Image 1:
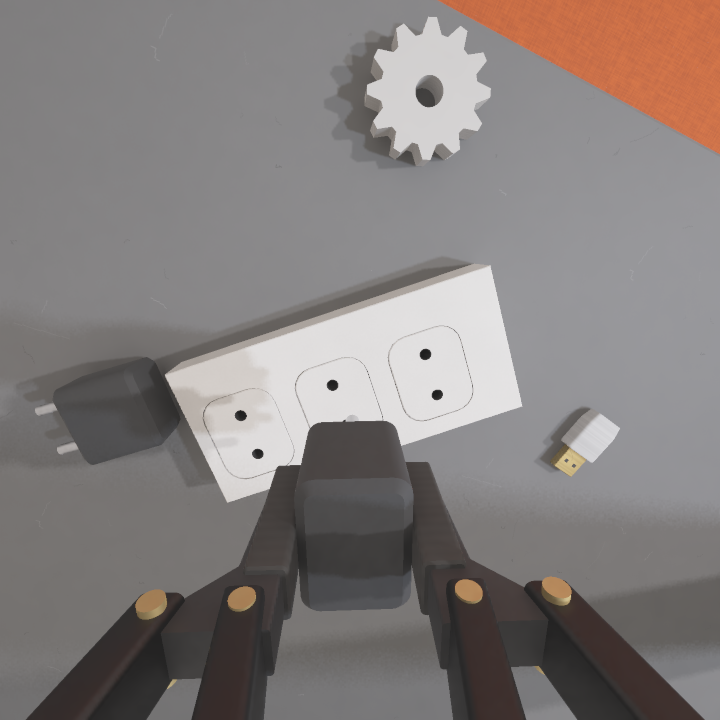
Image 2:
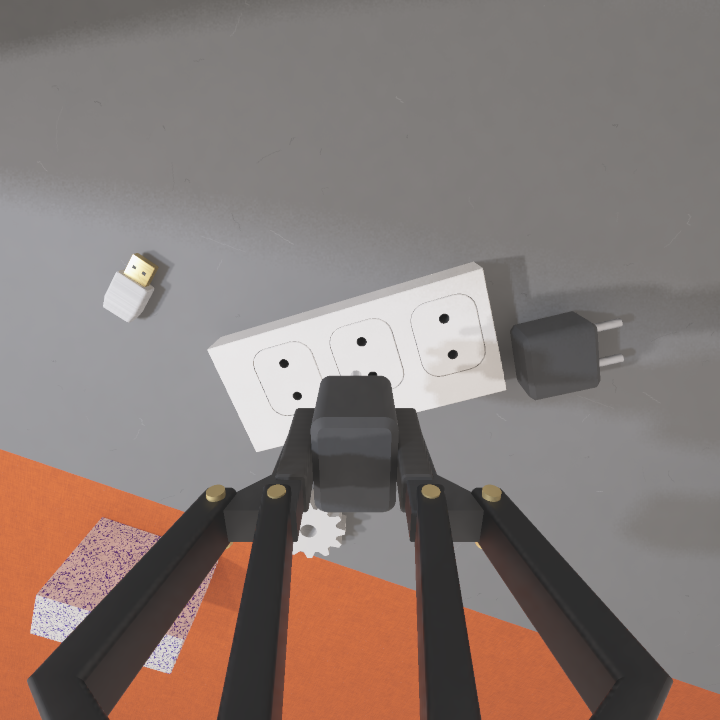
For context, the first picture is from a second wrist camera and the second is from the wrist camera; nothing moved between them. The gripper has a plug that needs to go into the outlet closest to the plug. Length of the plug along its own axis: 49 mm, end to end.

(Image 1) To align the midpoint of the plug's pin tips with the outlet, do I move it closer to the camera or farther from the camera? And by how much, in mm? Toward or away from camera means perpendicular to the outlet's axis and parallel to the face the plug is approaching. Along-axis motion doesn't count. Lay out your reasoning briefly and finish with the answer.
Image 1: tip at [352, 446], outlet at [339, 405]
Image 2: tip at [356, 395], outlet at [367, 359]
Let g be the gap along the axis, d the offset away from image 1's camera, and s the offset to the right in image 1
s ≈ 3.7 mm
In image 1 it looks 13.9 mm out along the axis: 0.37 g + 0.93 d - 0.03 s = 13.9
In image 2 it looks 15.3 mm out along the axis: 0.38 g - 0.92 d + 0.08 s = 15.3
Solving: g = 38.7 mm, d = -0.3 mm
Answer: 0.3 mm farther

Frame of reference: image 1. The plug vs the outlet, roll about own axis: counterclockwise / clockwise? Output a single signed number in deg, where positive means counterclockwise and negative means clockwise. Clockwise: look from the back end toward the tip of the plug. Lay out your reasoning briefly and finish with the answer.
Across its tip, its midline runs from [346, 446] to [359, 446]
Matched to the outlet, that would run from [347, 448] to [358, 444]
So it's rolled about 17° clockwise
Answer: -17

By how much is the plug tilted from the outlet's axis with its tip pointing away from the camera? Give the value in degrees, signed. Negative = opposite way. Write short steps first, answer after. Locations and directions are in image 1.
If it were straight, the plug would be seen about 28° from end-on
It's seen about 28° from end-on
Its back end leans 28 - 28 = 0°
Answer: 0
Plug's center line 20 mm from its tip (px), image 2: [355, 421]
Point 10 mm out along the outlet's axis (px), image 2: [366, 367]
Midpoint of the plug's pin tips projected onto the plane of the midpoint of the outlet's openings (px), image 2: [359, 360]
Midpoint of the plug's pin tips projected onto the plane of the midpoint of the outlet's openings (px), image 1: [348, 403]
